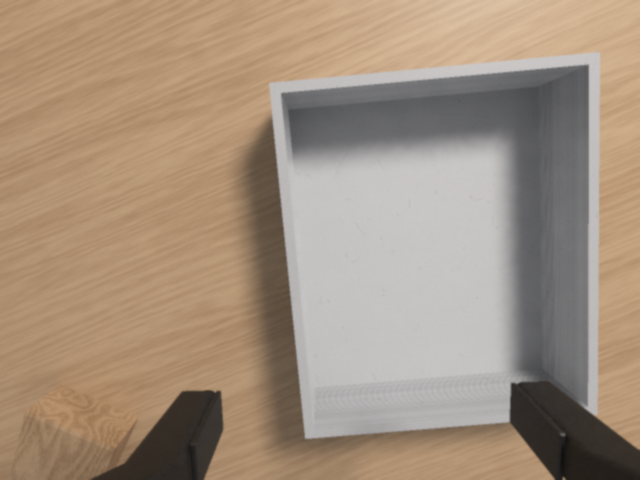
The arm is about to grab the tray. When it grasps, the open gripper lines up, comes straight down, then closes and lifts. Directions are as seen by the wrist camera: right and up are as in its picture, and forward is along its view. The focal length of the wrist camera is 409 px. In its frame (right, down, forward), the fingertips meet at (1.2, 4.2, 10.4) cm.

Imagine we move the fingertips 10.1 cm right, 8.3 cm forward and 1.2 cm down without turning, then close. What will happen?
It's held firmly, and lifts cleanly.

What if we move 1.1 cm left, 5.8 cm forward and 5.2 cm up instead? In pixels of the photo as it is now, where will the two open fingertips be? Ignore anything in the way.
(230, 217) and (414, 212)

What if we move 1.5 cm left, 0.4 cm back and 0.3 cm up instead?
(156, 406) and (455, 398)

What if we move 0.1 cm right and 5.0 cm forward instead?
(257, 354) and (451, 349)

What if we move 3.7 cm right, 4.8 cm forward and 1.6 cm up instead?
(351, 314) and (548, 309)

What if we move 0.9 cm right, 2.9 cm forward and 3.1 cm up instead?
(271, 277) and (495, 271)

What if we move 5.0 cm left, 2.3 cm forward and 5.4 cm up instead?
(80, 204) and (314, 197)
